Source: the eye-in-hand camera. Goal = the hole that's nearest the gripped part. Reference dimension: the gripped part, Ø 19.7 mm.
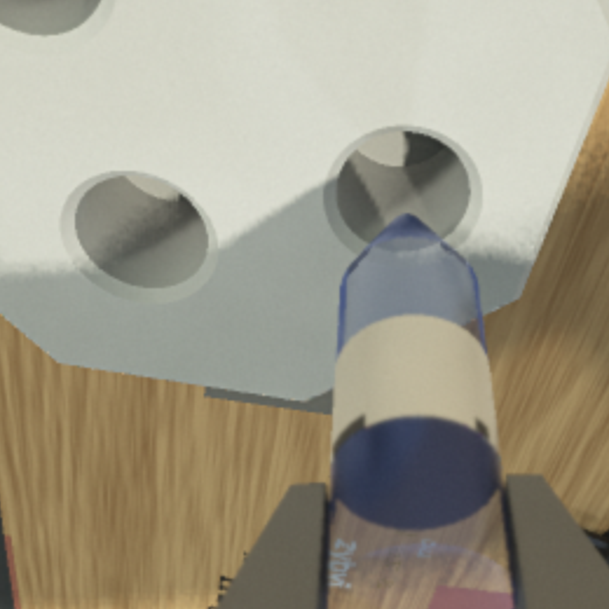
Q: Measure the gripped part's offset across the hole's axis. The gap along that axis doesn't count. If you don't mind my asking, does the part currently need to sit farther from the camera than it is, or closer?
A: farther
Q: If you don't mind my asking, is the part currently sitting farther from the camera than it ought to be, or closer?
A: closer
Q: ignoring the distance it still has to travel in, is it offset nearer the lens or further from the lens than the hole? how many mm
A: nearer the lens, 1 mm
